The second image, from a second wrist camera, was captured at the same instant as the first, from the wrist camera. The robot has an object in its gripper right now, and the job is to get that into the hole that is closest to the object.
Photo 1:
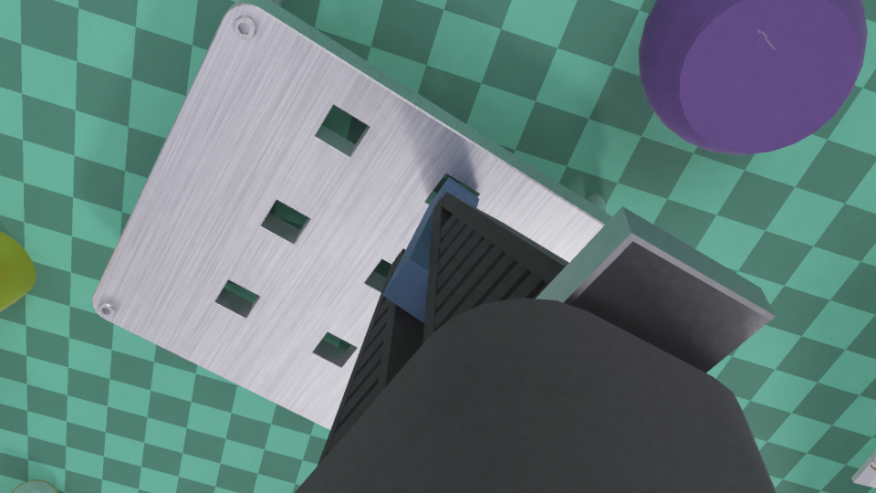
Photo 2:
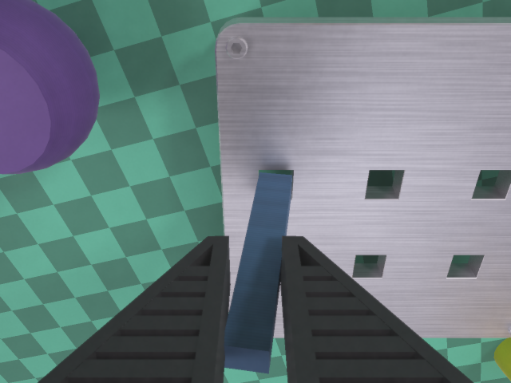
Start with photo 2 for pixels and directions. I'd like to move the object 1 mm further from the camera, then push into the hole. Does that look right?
No. Tilt the object's back end 9.2° to the right and 9.0° nearer to the camera, pivoting on its tip. Then make that move, and slide it straight in.
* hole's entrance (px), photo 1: [452, 197]
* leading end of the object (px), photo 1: [453, 202]
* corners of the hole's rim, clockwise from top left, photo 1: [446, 173], [479, 193], [457, 221], [424, 202]
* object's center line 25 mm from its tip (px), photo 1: [439, 237]
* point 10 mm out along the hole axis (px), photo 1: [449, 218]
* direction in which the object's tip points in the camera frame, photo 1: [0.15, -0.36, 0.92]
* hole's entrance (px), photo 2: [275, 185]
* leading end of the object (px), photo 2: [275, 186]
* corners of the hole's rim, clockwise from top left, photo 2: [258, 170], [293, 170], [291, 199], [258, 199]
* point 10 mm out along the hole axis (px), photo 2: [276, 204]
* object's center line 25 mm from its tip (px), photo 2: [264, 251]
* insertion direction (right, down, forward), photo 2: [0.00, -0.54, 0.84]
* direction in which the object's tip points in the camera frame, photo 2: [0.15, -0.67, 0.73]
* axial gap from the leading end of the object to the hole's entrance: 2 mm
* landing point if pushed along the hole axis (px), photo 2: [275, 183]
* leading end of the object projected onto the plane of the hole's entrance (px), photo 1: [454, 199]
